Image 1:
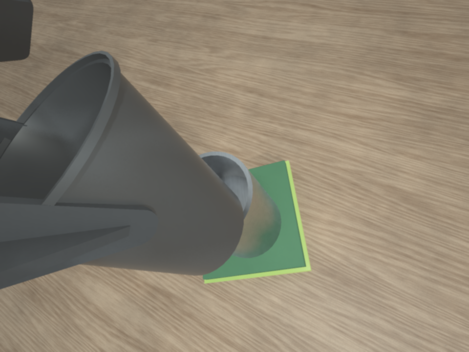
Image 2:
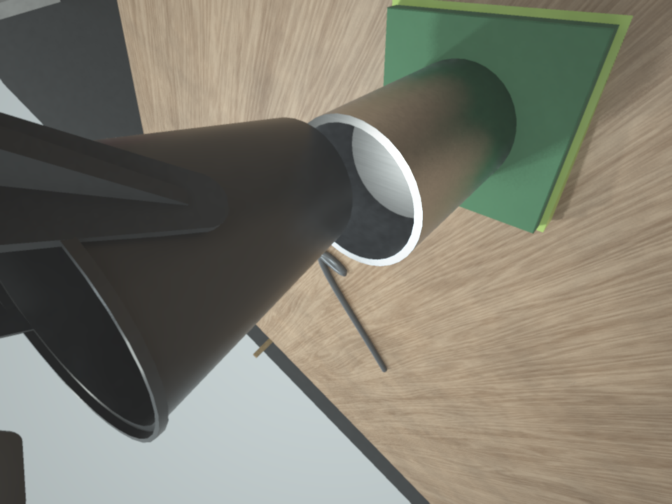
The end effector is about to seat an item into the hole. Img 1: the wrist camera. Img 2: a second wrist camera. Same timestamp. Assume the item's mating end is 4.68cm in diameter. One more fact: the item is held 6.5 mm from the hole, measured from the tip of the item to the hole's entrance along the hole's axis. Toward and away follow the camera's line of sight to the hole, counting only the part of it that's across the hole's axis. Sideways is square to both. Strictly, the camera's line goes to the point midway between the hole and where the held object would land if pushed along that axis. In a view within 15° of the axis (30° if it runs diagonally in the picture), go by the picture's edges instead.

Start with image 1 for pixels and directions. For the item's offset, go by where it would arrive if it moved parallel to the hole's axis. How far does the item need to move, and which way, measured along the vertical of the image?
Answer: 15 mm toward the top

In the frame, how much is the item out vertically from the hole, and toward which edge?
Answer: 15 mm, toward the bottom edge

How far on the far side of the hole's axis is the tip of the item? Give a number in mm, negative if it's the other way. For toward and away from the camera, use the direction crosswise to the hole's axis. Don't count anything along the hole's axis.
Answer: -12

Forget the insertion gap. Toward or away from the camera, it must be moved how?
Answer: Away from the camera

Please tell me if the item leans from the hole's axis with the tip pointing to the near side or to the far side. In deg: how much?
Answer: near side, 12°

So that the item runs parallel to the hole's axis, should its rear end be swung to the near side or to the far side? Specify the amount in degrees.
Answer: near side, 12°

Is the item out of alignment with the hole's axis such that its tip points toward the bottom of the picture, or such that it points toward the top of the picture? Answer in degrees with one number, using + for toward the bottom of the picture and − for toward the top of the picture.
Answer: 1
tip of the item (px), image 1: (203, 227)
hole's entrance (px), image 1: (206, 195)
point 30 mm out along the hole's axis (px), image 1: (176, 175)
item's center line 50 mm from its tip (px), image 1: (121, 185)
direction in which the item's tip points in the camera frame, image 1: [0.51, 0.43, 0.74]
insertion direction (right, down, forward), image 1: [0.36, 0.35, 0.86]
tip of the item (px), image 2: (294, 187)
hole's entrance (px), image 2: (350, 196)
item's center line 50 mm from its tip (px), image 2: (174, 249)
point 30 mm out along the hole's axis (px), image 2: (285, 241)
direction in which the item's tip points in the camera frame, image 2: [0.53, -0.45, 0.72]
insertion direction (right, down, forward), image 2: [0.65, -0.52, 0.56]
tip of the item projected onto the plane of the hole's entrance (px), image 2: (307, 179)
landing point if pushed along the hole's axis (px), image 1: (209, 229)

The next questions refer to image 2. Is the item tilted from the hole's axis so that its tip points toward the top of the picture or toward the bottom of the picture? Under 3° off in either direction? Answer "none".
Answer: none

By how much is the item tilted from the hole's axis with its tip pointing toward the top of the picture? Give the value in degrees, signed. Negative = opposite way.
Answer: -1

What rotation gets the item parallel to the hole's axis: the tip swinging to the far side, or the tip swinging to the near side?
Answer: near side

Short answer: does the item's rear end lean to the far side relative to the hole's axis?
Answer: no

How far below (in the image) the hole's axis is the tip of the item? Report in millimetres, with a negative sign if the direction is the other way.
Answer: -13

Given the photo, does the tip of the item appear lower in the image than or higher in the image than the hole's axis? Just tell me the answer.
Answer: higher
